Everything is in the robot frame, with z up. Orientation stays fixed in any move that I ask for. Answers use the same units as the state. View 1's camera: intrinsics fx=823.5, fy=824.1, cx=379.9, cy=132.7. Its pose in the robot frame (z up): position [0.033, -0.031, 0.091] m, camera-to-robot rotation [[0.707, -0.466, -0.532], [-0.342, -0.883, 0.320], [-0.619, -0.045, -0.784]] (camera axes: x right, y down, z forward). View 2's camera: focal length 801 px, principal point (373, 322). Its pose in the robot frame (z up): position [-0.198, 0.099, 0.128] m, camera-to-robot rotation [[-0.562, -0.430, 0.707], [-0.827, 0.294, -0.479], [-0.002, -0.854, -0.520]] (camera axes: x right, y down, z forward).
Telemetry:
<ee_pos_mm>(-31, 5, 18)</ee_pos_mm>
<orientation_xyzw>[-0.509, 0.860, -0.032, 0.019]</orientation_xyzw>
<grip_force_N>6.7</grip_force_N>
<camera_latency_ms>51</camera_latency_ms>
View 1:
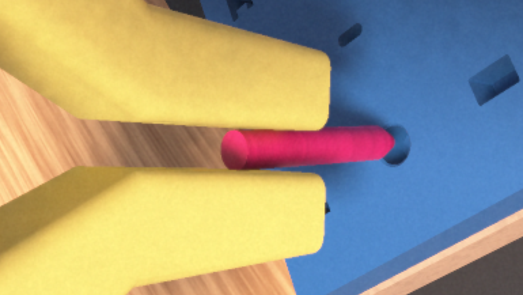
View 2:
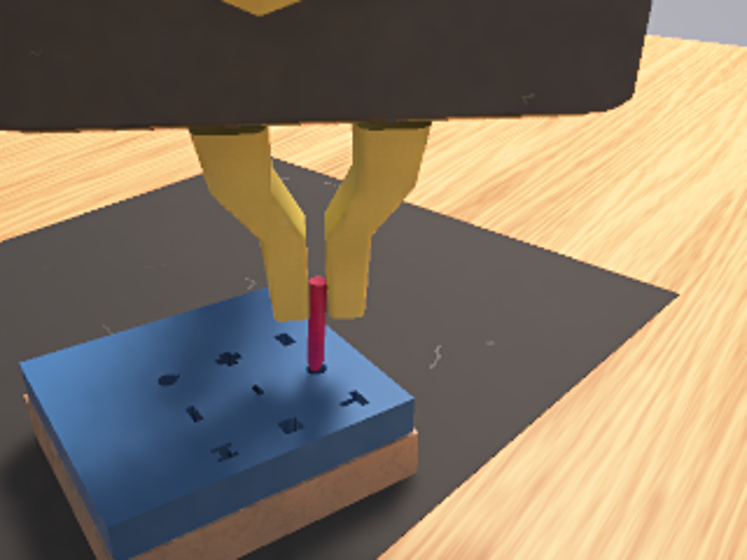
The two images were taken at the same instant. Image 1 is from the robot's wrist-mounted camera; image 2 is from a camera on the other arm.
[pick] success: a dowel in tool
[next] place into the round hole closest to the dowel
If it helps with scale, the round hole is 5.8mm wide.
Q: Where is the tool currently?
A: (-31, 5, 18)
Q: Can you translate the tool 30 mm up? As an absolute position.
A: (-31, 5, 48)
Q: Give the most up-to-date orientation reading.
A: [-0.509, 0.860, -0.032, 0.019]
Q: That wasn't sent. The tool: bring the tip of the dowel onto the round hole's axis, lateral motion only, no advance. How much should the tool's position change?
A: (0, -1, 0)
